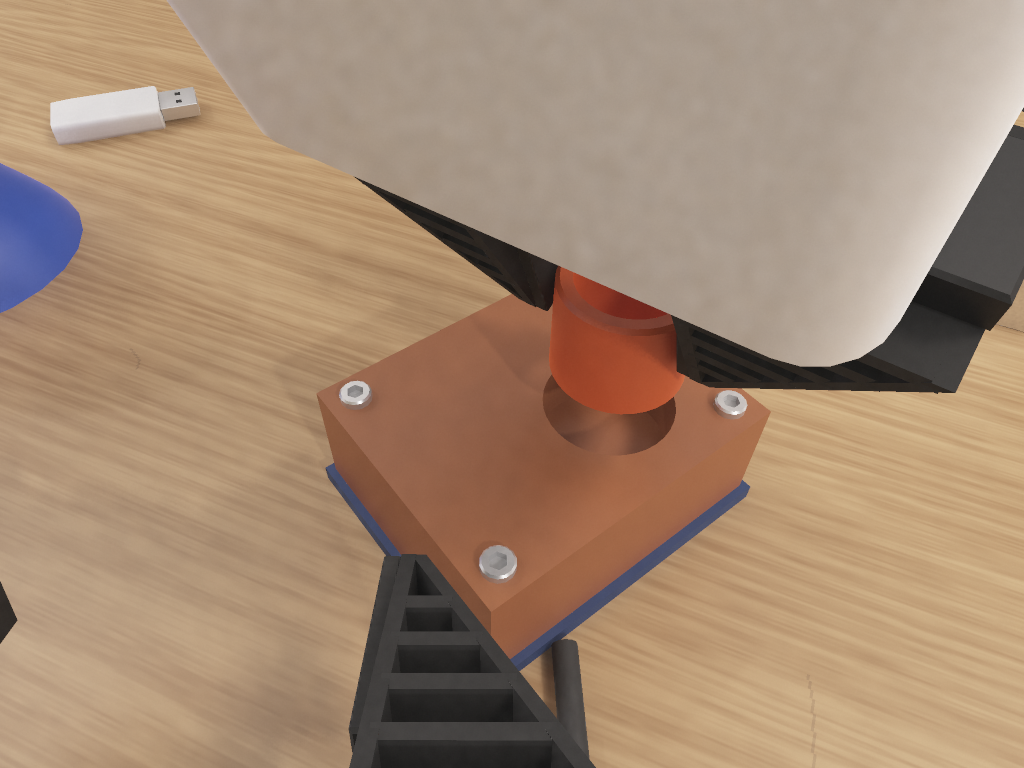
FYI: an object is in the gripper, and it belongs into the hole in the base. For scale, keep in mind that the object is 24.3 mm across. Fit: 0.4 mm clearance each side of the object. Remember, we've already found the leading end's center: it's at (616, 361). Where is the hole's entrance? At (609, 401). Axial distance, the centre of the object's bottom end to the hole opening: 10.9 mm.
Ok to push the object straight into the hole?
Yes. It's lined up and straight, so push it straight in.
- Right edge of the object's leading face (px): (685, 372)
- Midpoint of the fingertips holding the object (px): (628, 310)
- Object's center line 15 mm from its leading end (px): (627, 299)
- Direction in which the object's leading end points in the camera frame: [-0.02, 0.66, 0.75]
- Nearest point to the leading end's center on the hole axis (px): (616, 362)
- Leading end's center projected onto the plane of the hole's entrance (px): (609, 400)
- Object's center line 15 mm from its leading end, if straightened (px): (628, 298)
